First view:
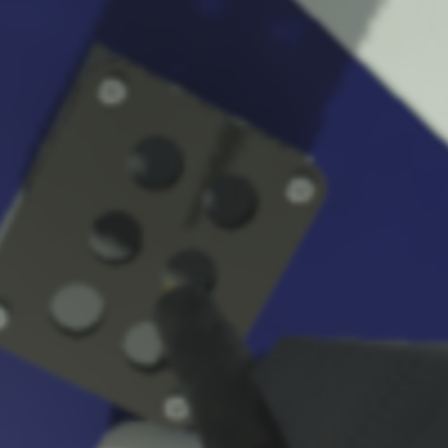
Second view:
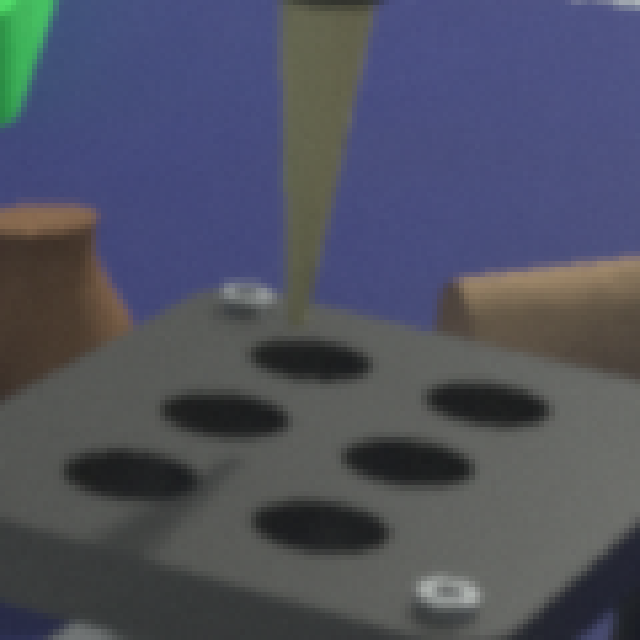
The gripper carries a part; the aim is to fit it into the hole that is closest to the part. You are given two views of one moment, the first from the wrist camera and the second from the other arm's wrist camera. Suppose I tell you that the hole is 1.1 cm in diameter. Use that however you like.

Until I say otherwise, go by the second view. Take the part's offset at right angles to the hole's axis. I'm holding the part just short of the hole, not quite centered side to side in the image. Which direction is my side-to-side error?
Rightward.

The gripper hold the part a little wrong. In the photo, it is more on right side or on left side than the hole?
Right side

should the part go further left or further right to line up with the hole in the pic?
further left
